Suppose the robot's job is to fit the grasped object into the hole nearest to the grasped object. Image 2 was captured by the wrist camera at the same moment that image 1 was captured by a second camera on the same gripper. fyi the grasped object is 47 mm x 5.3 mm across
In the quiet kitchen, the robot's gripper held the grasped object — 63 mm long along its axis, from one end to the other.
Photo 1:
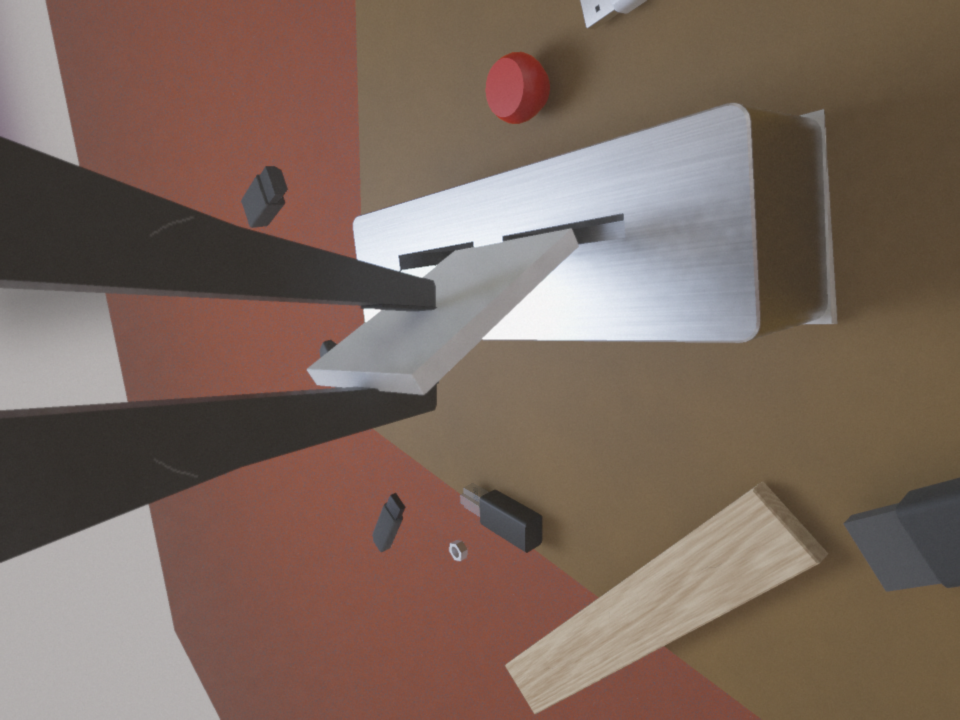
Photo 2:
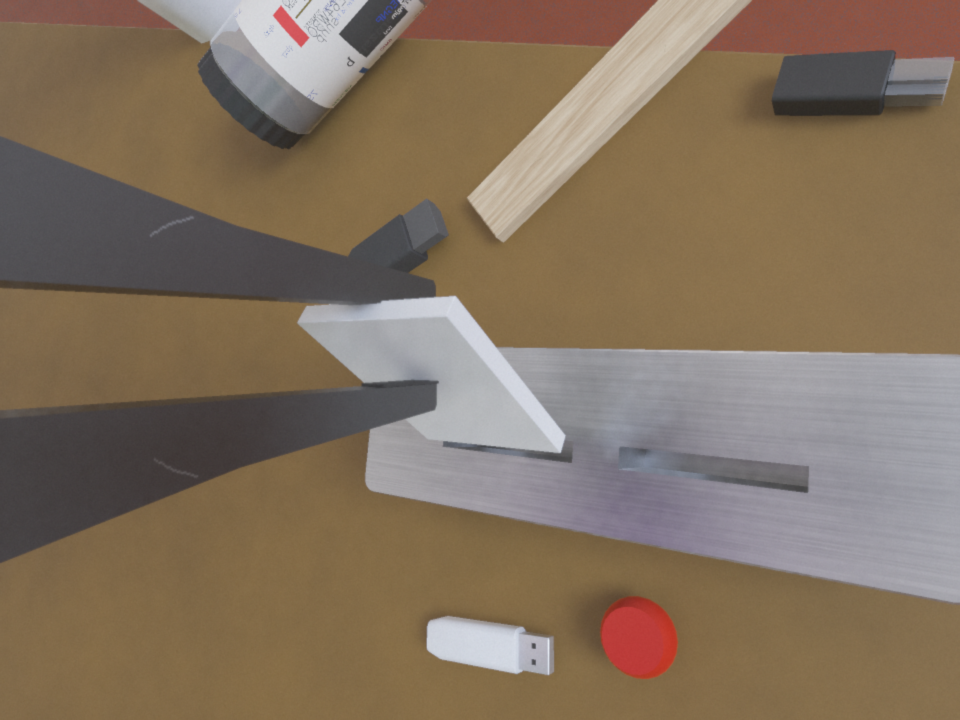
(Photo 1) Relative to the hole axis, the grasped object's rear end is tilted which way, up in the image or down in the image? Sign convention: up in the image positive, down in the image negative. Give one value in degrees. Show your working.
Leading end at (511, 248)
50 mm back along its center line: (395, 349)
If it were straight, that would be at (360, 259)
The difference has a component of 92.1 px down in the image
At about 4.13 px/mm, that's 92.1 / 4.13 = 22.3 mm
Its rear end leans asin(22.3 / 50) = 26° that way, so its leading end points up in the image
So: -26
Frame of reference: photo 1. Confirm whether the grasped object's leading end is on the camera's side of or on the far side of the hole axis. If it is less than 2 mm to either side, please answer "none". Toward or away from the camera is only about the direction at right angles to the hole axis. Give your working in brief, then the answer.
Photo 1: leading end at (511, 248), hole at (557, 236)
Photo 2: leading end at (492, 437), hole at (503, 444)
Let g be the gap along the axis, d the offset away from photo 1's camera, and s the offset downward in photo 1
s ≈ 2.6 mm
In photo 1 it looks 13.2 mm out along the axis: 0.67 g + 0.75 d - 0.01 s = 13.2
In photo 2 it looks 3.5 mm out along the axis: 0.5 g - 0.86 d - 0.14 s = 3.5
Solving: g = 15.0 mm, d = 4.2 mm
So: far side
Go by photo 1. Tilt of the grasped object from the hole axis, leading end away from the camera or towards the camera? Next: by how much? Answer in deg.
away, 4 deg
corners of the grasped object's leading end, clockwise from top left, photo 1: (455, 250), (571, 228), (579, 246), (463, 265)
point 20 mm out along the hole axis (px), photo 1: (509, 239)
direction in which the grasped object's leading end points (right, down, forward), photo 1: [0.61, -0.59, 0.53]
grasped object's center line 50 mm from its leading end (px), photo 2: (399, 342)
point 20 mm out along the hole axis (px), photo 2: (470, 443)
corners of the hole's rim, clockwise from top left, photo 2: (444, 427), (573, 441), (571, 463), (442, 446)
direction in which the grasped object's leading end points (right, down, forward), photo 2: [0.48, 0.56, 0.68]
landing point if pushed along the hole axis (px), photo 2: (516, 438)
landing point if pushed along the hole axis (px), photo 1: (547, 245)
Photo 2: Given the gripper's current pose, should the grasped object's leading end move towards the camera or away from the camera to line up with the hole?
away
